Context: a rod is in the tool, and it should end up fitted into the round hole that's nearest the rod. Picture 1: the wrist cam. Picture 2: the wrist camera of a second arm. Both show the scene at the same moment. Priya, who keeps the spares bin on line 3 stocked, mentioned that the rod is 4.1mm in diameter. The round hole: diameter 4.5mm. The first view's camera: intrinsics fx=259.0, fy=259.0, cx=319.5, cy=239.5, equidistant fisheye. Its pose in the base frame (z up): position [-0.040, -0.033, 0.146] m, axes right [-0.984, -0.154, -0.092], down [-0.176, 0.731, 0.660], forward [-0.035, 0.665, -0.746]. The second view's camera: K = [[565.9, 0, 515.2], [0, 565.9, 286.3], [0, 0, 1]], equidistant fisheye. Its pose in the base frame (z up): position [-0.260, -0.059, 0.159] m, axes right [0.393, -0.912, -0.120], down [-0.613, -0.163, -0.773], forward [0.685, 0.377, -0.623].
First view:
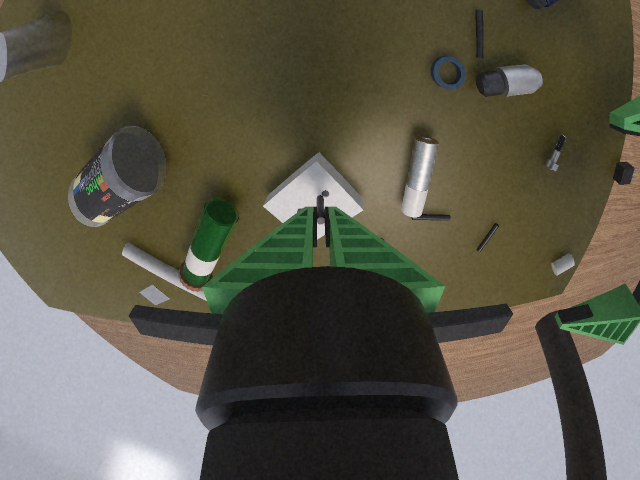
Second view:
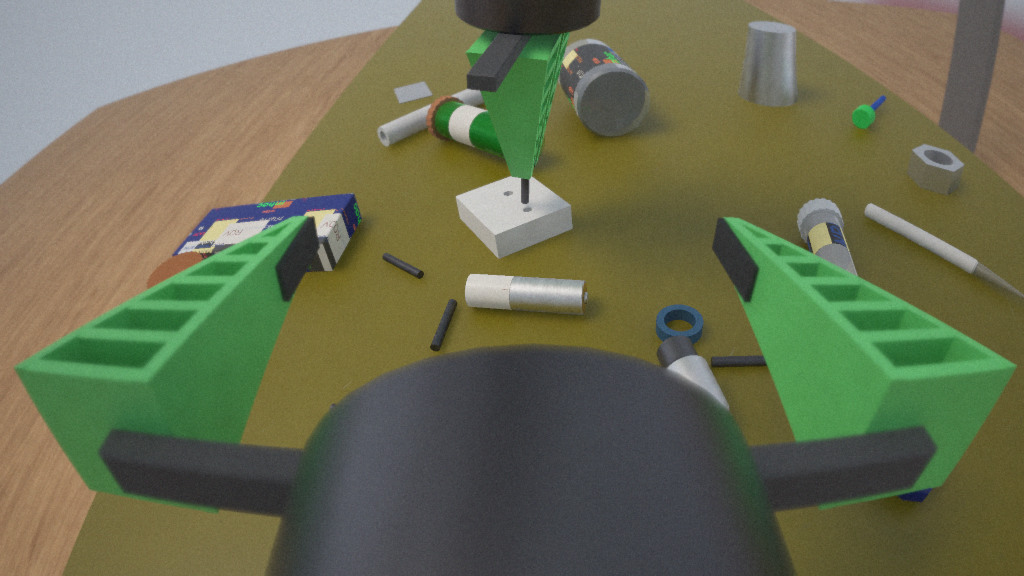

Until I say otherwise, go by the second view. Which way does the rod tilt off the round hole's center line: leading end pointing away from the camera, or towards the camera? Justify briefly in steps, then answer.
If it were straight, the rod would be seen about 60° from end-on
It's seen about 52° from end-on
Its tail end leans 60 - 52 = 8° towards the camera, so its leading end points away from the camera
So: away
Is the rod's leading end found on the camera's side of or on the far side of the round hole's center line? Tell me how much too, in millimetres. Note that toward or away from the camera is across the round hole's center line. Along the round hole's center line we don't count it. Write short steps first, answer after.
The second view: leading end at (524, 201), round hole at (527, 209)
The first view: leading end at (320, 198), round hole at (325, 193)
Let g be the gap along the axis, d the offset away from the second view's camera, and s the offset to the right in the second view
s ≈ -0.7 mm
In the second view it looks 4.1 mm out along the axis: 0.86 g + 0.51 d = 4.1
In the first view it looks -2.7 mm across the axis (right is positive): -0.92 d - 0.4 s = -2.7
Solving: g = 2.8 mm, d = 3.2 mm
So: far side, 3.2 mm
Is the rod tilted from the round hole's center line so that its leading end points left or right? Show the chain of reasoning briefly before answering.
Leading end at (524, 201)
10 mm back along its center line: (525, 185)
If it were straight, that would be at (522, 183)
The difference has a component of 2.4 px right
At about 2.05 px/mm, that's 2.4 / 2.05 = 1.2 mm
Its tail end leans asin(1.2 / 10) = 7° that way, so its leading end points left
So: left
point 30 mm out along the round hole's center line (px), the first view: (321, 224)
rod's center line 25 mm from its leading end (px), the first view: (320, 218)
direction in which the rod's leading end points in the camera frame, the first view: [-0.01, -0.54, 0.84]
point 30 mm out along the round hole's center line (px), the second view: (520, 155)
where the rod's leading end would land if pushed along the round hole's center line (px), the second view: (525, 206)
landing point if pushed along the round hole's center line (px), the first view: (320, 195)
